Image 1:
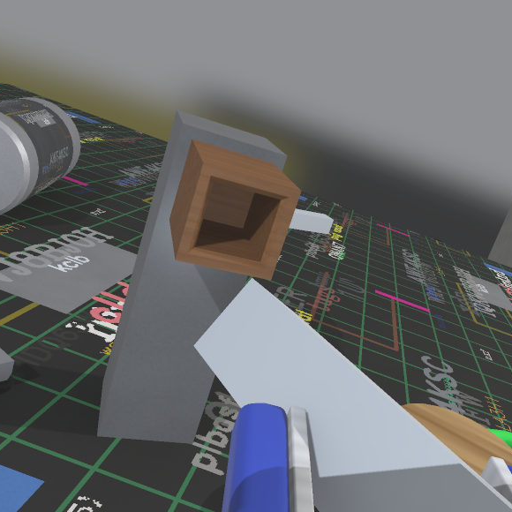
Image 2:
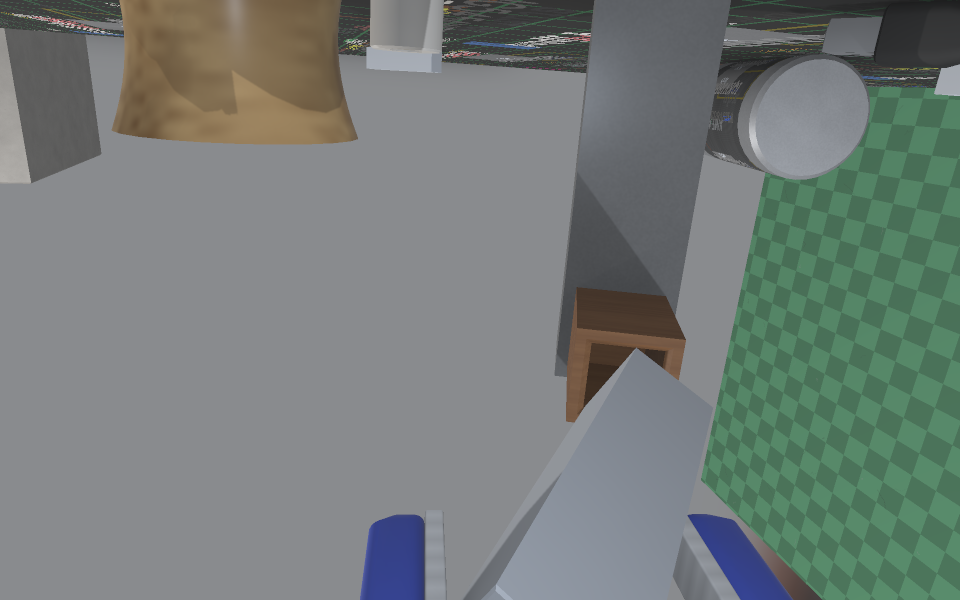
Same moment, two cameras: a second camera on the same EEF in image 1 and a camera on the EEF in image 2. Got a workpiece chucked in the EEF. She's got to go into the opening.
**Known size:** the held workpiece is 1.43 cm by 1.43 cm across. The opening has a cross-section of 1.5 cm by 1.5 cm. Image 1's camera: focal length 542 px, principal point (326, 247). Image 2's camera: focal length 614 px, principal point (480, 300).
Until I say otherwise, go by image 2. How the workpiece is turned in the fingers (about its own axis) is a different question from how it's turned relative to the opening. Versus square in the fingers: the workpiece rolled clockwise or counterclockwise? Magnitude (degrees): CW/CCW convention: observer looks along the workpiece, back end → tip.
28 degrees clockwise
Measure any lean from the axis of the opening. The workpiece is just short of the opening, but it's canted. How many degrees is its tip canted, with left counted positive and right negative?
-17°
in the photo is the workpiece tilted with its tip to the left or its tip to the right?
right
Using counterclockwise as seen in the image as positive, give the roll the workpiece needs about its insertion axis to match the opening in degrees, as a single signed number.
28
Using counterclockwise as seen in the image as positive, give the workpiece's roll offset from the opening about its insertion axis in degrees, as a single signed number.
-28
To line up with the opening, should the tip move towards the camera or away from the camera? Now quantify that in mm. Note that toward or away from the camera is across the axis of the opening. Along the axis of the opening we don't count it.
9.3 mm away
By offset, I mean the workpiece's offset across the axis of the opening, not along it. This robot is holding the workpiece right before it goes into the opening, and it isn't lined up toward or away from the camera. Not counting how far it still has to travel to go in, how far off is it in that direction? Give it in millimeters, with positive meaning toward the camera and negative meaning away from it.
+9.3 mm
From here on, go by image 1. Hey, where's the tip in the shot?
(249, 329)
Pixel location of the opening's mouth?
(239, 225)
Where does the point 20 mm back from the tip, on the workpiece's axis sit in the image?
(312, 396)
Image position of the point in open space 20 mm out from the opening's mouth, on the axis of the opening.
(256, 259)
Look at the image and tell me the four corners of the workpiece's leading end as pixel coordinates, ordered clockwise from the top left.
(251, 277), (299, 316), (247, 378), (192, 344)
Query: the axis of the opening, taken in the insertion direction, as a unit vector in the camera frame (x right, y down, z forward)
[-0.30, -0.35, 0.89]
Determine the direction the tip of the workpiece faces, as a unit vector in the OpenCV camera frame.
[-0.56, -0.37, 0.74]
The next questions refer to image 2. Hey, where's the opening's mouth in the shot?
(623, 382)
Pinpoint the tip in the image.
(646, 406)
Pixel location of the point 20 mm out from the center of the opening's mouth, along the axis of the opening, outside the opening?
(632, 431)
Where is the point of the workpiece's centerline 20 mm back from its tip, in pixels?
(615, 474)
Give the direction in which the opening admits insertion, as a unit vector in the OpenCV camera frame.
[0.14, -0.31, 0.94]
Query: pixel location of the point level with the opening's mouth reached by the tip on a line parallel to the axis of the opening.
(630, 338)
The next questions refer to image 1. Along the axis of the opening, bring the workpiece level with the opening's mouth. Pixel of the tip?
(226, 266)
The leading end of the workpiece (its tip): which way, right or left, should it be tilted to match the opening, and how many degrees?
Right, 15°
